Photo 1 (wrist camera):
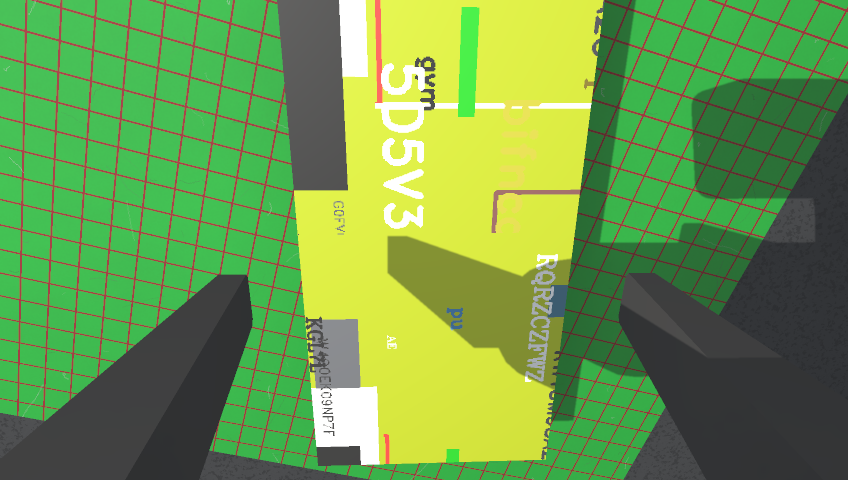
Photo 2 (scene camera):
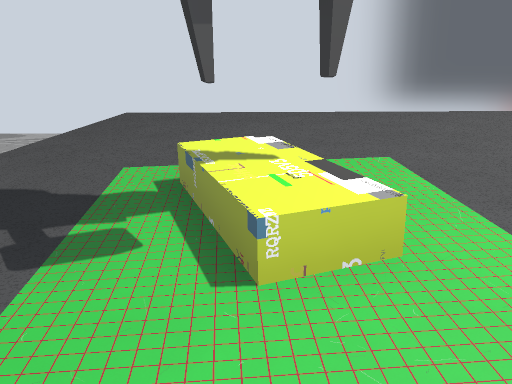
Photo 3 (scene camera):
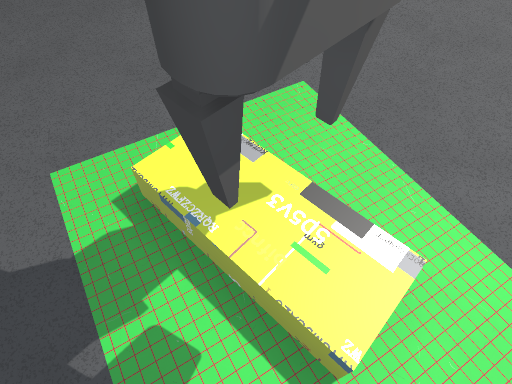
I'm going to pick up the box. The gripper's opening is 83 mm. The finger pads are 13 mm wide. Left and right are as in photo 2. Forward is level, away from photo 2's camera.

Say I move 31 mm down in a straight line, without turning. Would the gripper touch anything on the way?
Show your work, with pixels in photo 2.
Path of the gripper's tip: (270, 79) to (271, 125)
Height above the table: 97 mm to 65 mm
Nothing is in the way.
Answer: No
